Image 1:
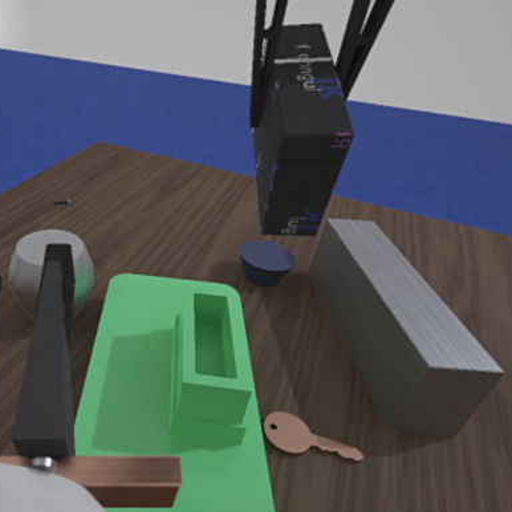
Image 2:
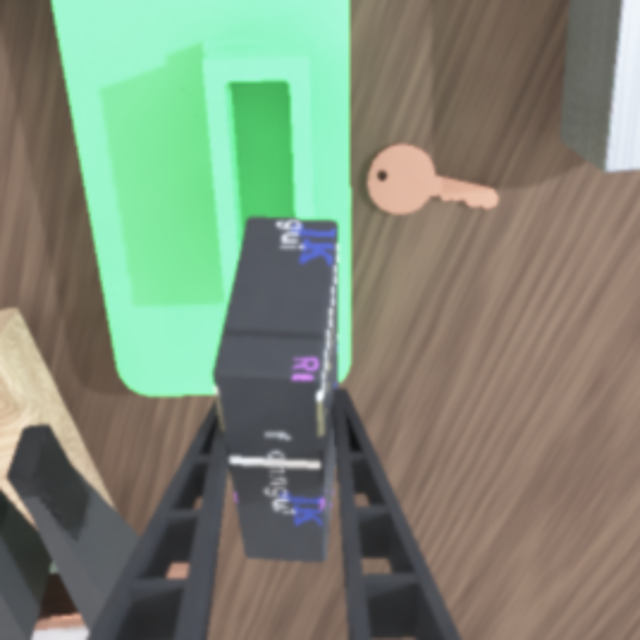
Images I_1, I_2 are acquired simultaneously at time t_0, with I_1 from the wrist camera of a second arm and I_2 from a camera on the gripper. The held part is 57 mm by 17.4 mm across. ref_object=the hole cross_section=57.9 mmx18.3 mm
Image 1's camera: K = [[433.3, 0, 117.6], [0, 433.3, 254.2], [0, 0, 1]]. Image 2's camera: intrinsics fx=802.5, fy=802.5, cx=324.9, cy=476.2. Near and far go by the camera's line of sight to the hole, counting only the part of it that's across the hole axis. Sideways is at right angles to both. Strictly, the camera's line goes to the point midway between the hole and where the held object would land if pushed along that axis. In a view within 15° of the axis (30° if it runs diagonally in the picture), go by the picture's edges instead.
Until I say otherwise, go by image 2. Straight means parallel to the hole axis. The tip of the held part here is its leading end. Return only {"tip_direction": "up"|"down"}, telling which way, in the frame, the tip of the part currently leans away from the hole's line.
{"tip_direction": "up"}
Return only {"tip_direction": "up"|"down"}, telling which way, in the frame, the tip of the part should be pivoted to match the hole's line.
{"tip_direction": "down"}
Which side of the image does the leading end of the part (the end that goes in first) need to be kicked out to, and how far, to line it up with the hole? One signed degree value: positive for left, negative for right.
6°
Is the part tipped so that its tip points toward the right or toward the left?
Its tip points toward the right.
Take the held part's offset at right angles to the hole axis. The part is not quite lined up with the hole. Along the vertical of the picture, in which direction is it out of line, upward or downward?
Downward
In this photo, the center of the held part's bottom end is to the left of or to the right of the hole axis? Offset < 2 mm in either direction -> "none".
right
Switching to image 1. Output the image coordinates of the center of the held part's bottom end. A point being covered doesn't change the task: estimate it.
[280, 175]
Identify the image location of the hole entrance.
[213, 330]
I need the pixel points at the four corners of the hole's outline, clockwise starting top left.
[193, 292], [227, 296], [237, 379], [195, 374]
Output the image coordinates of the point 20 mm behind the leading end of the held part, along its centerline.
[291, 130]
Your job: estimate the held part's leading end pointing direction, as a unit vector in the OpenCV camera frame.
[0.12, 0.60, 0.79]
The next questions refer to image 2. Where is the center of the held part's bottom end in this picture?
[298, 329]
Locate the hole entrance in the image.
[263, 188]
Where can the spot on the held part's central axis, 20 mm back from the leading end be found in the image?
[288, 399]
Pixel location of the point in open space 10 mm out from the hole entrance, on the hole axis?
[262, 196]
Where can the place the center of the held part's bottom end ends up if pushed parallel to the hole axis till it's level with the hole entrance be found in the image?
[298, 218]
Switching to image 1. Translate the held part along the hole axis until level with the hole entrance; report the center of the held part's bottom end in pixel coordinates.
[235, 346]
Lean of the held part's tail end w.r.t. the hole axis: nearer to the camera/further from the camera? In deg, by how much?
21° nearer
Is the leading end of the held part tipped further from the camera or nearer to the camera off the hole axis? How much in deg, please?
21° further
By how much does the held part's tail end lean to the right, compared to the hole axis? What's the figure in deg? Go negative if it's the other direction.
-2
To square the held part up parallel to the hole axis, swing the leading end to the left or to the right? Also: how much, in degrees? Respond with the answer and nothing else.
2° left
